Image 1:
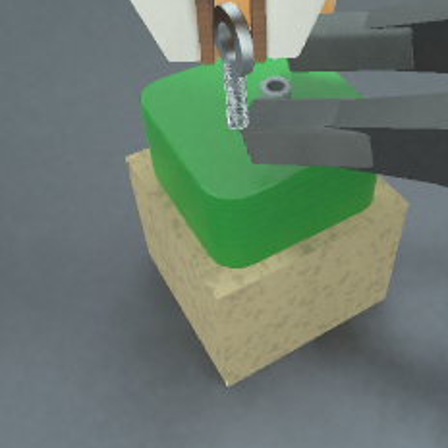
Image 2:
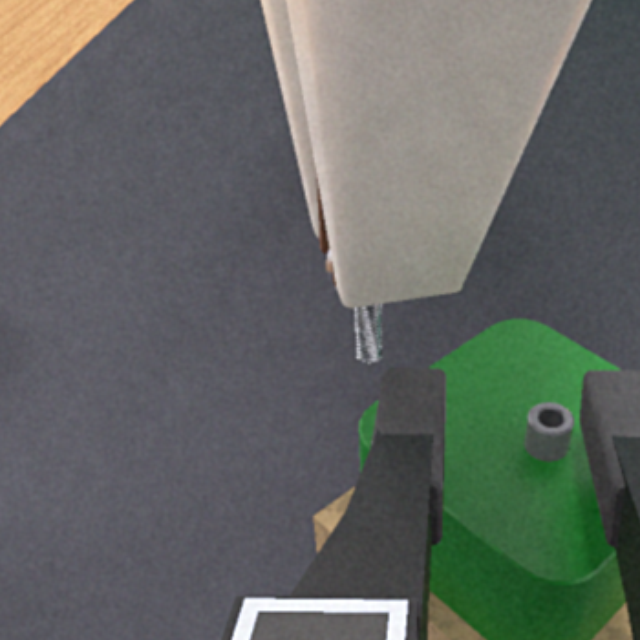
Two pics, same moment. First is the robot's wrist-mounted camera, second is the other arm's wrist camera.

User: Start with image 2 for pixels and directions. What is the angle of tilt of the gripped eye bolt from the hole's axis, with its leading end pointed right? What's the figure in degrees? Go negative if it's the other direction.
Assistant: 0
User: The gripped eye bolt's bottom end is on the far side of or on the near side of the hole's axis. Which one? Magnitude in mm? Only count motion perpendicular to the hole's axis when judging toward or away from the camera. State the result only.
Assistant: near side, 2.3 mm
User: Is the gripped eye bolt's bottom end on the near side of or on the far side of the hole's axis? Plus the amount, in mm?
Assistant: near side, 2.3 mm
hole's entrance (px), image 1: (275, 85)
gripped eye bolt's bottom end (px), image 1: (238, 123)
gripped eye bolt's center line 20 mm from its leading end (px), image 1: (232, 33)
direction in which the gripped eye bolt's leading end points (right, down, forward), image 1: [-0.01, 0.68, 0.74]
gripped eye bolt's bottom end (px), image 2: (369, 355)
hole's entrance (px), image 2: (551, 417)
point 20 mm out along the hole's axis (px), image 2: (567, 324)
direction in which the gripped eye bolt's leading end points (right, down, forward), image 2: [-0.05, 0.76, 0.65]
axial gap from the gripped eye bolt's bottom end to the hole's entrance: 12.7 mm
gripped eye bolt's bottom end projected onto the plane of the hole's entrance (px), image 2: (371, 413)
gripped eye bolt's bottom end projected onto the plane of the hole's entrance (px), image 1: (240, 170)
